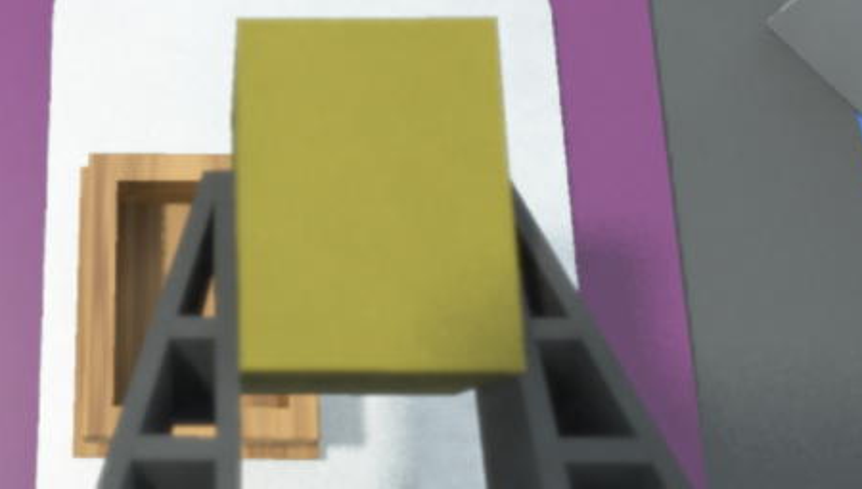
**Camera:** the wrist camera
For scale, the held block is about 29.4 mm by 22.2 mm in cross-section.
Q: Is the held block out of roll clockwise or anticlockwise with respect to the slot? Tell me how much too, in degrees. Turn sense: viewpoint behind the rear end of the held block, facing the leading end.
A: 0°
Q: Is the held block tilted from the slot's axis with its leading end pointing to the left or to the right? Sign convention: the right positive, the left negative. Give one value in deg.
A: 3
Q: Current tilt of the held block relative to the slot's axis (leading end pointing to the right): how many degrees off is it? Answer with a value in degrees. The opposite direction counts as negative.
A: 3
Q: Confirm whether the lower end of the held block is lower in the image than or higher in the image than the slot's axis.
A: lower
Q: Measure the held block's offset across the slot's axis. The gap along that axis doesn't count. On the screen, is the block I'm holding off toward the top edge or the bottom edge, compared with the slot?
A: bottom
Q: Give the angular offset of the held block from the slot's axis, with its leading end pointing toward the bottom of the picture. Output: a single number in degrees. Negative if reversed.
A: -1
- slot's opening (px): (200, 290)
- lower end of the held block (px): (338, 249)
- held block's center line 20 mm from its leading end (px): (358, 213)
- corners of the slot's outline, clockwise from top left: (116, 179), (284, 181), (289, 408), (112, 406)
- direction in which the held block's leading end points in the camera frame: [0.03, 0.32, 0.95]
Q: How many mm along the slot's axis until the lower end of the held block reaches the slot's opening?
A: Can't tell exactly from nearly end-on: about 41 to 61 mm. A look from the side would settle it.
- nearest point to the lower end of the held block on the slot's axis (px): (219, 228)
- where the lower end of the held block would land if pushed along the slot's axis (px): (291, 307)
